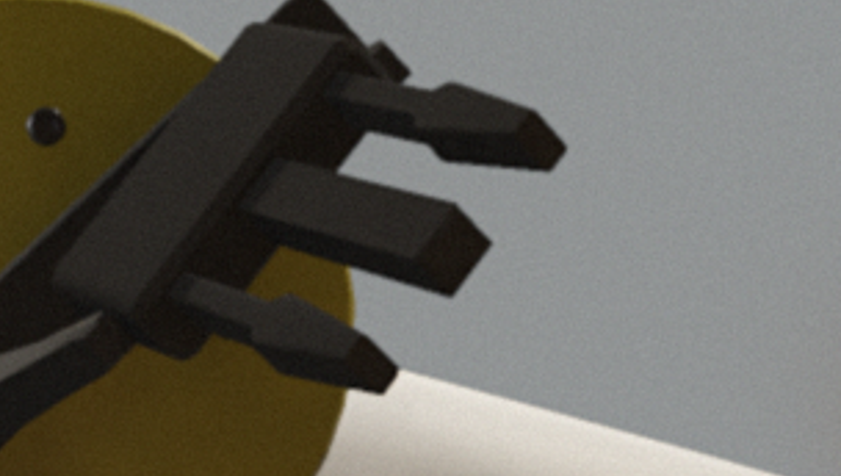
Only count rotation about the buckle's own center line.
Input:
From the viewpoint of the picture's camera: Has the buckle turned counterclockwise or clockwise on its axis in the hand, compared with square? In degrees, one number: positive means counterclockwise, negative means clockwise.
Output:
8.1

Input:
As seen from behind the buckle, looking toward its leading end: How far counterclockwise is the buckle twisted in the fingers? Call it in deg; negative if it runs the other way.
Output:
-8.1
